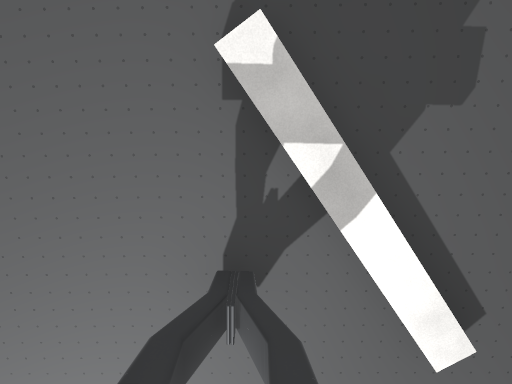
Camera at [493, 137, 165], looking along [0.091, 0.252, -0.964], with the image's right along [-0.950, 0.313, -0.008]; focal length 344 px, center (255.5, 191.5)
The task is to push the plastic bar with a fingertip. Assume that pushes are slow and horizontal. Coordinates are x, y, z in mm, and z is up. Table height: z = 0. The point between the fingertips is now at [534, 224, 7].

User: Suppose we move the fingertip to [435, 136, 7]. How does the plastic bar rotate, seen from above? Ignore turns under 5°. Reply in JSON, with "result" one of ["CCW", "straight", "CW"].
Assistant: {"result": "CW"}

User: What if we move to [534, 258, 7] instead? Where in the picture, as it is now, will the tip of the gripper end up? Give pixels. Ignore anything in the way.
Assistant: [255, 341]

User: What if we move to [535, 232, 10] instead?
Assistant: [237, 304]

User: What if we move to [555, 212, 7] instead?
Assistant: [190, 280]
